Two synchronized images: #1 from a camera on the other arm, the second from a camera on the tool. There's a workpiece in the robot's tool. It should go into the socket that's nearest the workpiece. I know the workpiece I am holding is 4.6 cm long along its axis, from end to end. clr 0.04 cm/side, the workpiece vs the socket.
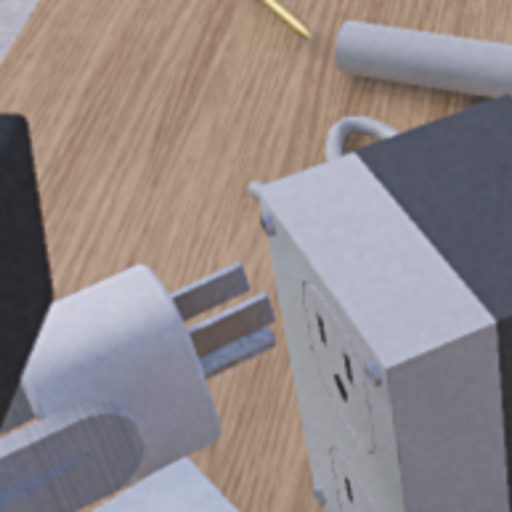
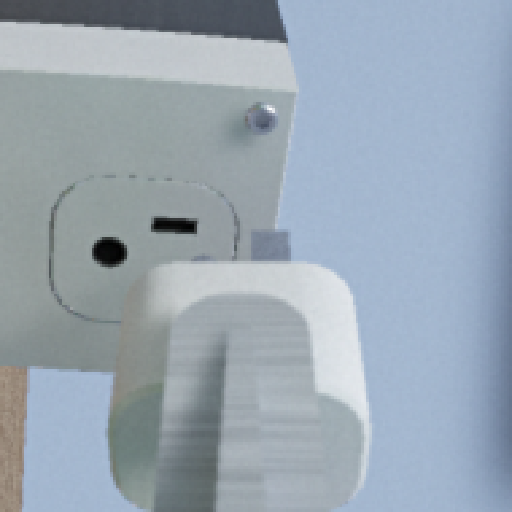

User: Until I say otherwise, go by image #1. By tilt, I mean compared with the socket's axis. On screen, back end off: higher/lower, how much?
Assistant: Lower, 3.9°
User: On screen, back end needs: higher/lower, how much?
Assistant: Higher, 3.9°
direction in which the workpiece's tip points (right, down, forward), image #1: [0.85, -0.39, 0.34]
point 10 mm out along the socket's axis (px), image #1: (291, 386)
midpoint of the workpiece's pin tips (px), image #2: (238, 265)
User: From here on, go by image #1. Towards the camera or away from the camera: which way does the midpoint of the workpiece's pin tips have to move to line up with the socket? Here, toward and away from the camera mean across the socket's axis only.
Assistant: away
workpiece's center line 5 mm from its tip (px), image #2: (238, 282)
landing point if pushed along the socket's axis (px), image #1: (316, 291)
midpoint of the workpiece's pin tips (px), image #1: (265, 311)
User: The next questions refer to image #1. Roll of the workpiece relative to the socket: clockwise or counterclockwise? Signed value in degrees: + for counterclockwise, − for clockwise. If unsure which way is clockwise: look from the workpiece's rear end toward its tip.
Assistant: 7.1
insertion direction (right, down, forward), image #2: [-0.06, -0.59, 0.80]
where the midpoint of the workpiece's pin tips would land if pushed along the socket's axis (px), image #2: (235, 232)
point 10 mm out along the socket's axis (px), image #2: (141, 285)
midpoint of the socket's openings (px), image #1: (337, 367)
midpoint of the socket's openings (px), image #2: (142, 254)
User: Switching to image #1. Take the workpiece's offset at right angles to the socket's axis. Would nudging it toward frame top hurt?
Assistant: Yes
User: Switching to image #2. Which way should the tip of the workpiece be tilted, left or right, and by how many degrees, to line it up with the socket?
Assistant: Left, 3.2 degrees
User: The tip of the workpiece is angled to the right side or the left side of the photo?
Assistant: It is angled to the right side.
